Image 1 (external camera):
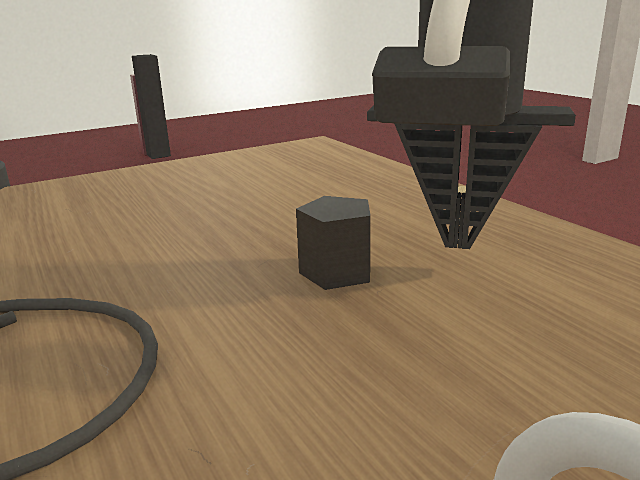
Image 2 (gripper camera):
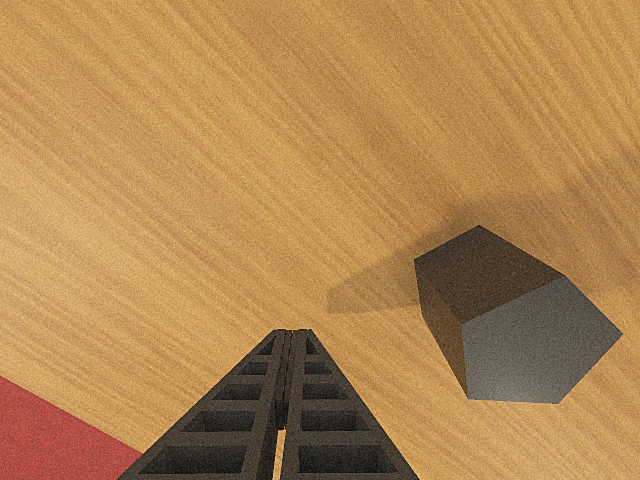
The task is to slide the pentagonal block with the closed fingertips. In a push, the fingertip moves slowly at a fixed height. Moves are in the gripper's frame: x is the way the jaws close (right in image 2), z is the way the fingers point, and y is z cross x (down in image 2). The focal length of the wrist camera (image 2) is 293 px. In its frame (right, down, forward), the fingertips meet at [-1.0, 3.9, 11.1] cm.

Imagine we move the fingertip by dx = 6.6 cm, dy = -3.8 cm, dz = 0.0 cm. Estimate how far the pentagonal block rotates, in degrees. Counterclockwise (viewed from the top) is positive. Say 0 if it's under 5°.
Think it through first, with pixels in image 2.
The push goes from [292, 341] to [486, 249].
In image 2, it goes mostly right.
The center of mass is at [492, 308]. Projected to the push's height, it's at [486, 302].
The push's line passes above the center of mass.
Pushing right, above the center of mass, turns it clockwise.
Answer: -56

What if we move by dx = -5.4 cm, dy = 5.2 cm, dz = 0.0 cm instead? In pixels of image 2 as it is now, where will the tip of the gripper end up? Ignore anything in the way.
[174, 437]

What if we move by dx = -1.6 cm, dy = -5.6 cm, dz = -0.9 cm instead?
[226, 200]
